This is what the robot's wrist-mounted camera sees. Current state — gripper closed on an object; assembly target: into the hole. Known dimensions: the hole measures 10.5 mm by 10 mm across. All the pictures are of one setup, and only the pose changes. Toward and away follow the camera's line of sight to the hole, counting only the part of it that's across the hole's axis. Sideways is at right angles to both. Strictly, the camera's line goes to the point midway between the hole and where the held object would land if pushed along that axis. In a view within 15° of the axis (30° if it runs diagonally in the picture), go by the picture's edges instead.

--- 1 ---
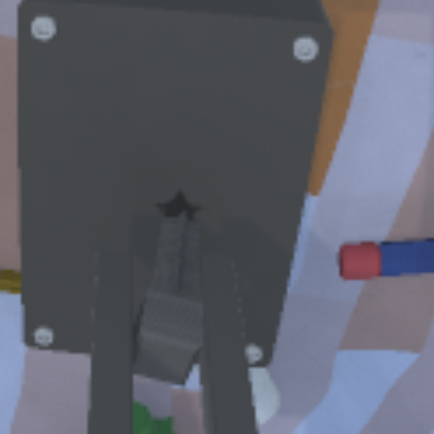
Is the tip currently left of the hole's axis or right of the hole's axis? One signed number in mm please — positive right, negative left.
0.4

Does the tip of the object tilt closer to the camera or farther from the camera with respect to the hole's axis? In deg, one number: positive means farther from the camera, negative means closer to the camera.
0

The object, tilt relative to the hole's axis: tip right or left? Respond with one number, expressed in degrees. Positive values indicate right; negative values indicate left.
3
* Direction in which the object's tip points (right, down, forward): [0.12, -0.40, 0.91]
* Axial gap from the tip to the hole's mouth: 2.7 mm

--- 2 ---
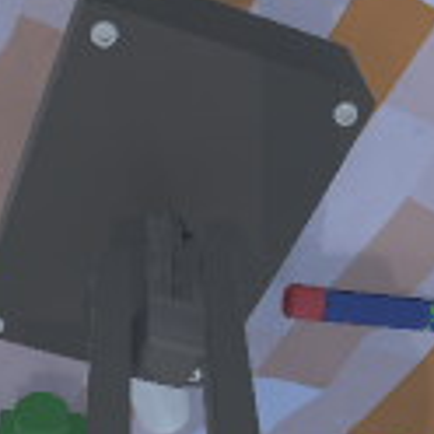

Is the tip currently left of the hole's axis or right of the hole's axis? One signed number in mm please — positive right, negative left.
-2.4

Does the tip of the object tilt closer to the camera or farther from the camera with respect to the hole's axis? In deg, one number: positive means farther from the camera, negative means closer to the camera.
0

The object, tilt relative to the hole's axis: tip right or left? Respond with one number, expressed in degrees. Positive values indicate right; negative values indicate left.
0
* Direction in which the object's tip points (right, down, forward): [0.00, -0.46, 0.89]
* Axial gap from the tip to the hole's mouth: 0.2 mm

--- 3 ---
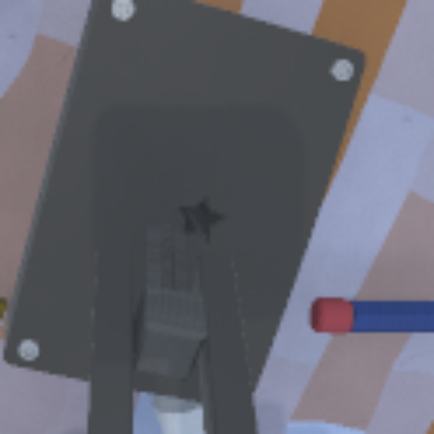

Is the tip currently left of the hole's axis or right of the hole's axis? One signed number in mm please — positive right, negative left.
-8.4

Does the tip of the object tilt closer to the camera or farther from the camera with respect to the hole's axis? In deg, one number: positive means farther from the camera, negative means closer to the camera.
-8

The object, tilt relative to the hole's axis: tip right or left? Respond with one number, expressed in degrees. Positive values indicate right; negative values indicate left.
11
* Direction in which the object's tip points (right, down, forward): [0.02, -0.33, 0.94]
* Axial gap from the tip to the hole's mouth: 6.4 mm

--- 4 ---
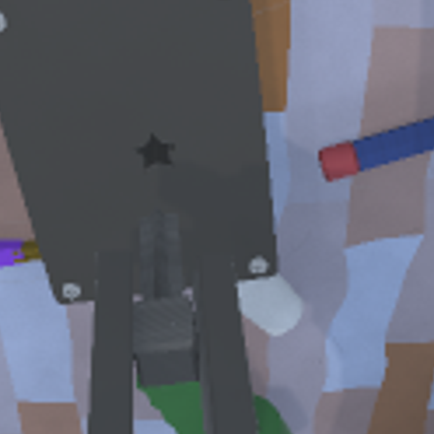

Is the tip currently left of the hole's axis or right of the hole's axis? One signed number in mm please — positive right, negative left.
0.0

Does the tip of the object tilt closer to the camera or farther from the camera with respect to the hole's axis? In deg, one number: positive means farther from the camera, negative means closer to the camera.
0

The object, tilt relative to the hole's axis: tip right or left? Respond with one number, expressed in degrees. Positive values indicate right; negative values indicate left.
0
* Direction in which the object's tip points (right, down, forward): [-0.01, -0.46, 0.89]
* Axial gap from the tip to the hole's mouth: 26.9 mm

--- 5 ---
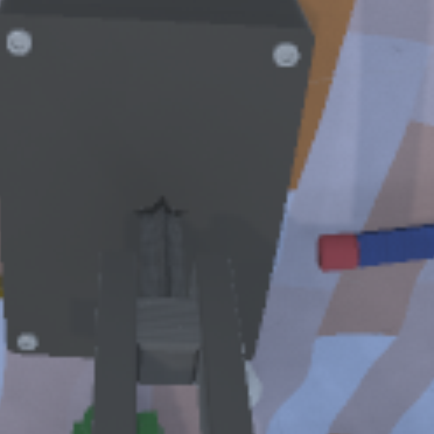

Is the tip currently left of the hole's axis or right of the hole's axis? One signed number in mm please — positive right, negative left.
0.0

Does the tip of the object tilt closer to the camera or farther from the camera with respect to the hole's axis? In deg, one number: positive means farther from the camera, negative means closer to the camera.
0

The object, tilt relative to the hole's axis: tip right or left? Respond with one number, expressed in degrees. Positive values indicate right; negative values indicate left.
0
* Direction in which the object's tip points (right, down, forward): [0.00, -0.46, 0.89]
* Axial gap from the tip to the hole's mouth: 1.2 mm

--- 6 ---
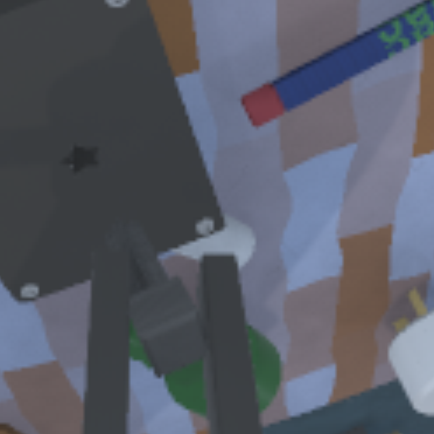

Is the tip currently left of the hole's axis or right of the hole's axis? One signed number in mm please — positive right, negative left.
4.3

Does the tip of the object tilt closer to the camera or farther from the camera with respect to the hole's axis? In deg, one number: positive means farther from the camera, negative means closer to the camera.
20

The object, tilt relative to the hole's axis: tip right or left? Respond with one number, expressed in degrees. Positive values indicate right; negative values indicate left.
-4
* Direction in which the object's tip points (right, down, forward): [-0.24, -0.29, 0.93]
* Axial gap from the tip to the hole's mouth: 24.3 mm

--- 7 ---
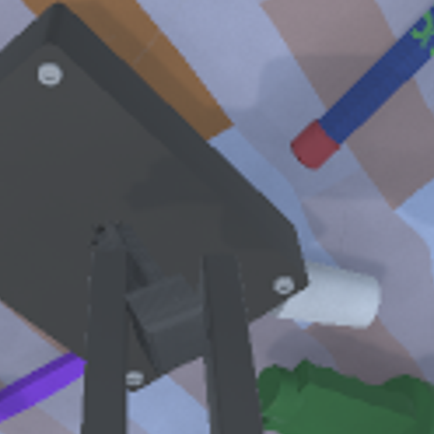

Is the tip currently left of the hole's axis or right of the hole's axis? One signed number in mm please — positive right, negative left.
0.6

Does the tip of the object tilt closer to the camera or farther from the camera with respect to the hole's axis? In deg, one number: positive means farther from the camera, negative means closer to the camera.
12

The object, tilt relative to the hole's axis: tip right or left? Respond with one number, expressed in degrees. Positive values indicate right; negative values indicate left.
-17
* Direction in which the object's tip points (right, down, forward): [-0.30, -0.26, 0.92]
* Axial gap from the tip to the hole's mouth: 13.7 mm

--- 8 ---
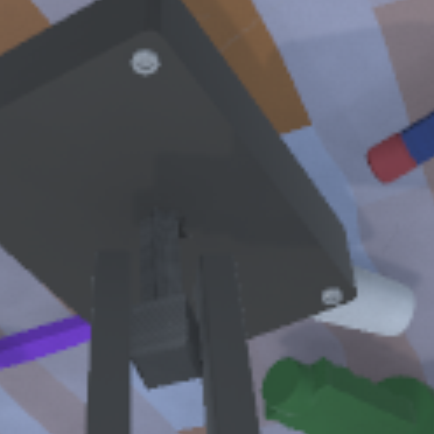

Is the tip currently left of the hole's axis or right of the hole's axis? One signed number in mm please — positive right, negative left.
-1.4

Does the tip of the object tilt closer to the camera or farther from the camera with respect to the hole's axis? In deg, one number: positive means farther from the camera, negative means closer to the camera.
8

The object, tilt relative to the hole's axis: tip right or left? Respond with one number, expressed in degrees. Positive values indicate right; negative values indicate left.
-3
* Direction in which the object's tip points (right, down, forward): [0.00, -0.46, 0.89]
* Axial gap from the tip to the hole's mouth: 0.7 mm
